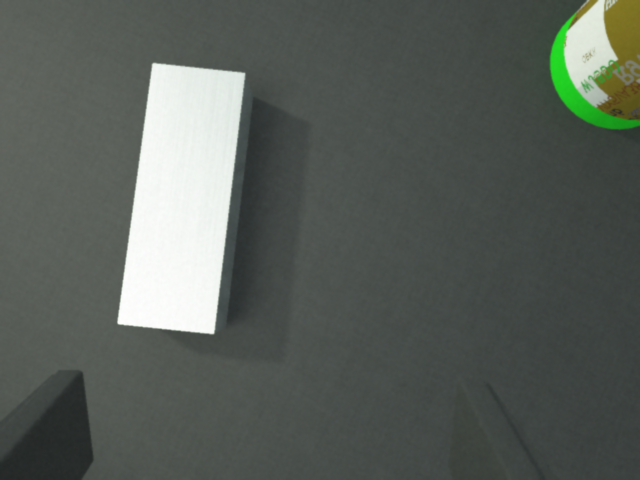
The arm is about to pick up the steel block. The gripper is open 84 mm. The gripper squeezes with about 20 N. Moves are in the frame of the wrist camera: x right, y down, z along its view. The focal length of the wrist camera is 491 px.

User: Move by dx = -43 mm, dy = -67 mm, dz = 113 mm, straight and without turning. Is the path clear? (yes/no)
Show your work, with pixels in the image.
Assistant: Path of the gripper's tip: (271, 419) to (201, 184)
Height above the table: 134 mm to 26 mm
Nothing is in the way.
Answer: yes

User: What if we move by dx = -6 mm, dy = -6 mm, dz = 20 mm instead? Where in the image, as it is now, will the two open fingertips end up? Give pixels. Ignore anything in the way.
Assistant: (101, 367) and (410, 372)
